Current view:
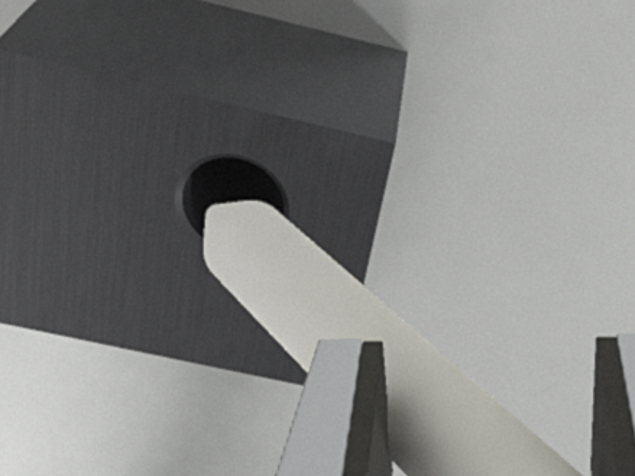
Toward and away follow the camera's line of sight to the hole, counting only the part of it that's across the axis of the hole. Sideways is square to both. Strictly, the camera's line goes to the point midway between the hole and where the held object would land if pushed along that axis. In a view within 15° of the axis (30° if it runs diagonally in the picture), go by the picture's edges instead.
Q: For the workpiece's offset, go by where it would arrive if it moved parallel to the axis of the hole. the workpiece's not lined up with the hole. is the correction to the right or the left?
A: to the right
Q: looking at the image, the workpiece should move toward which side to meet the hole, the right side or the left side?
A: the right side
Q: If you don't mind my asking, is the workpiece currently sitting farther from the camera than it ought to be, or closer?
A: closer
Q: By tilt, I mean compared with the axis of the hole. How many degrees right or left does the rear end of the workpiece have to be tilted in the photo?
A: 28° left.
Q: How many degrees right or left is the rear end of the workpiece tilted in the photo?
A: 28° right.
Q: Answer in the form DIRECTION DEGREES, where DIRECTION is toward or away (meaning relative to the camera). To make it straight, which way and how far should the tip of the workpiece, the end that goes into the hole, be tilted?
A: toward 16
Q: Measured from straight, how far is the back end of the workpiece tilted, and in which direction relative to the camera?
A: 16°, toward the camera
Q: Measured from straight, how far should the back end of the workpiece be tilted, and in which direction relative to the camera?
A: 16°, away from the camera
